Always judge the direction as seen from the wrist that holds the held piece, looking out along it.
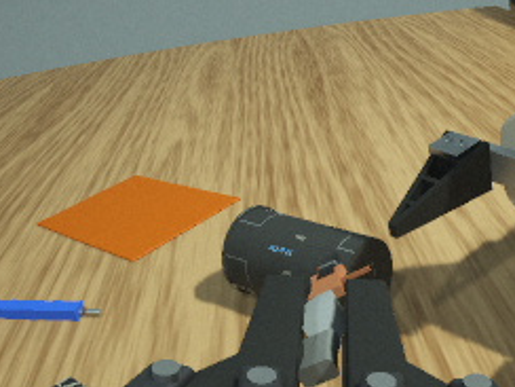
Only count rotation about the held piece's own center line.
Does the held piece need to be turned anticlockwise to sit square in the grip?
No
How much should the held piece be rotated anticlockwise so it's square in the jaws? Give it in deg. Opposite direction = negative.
-30
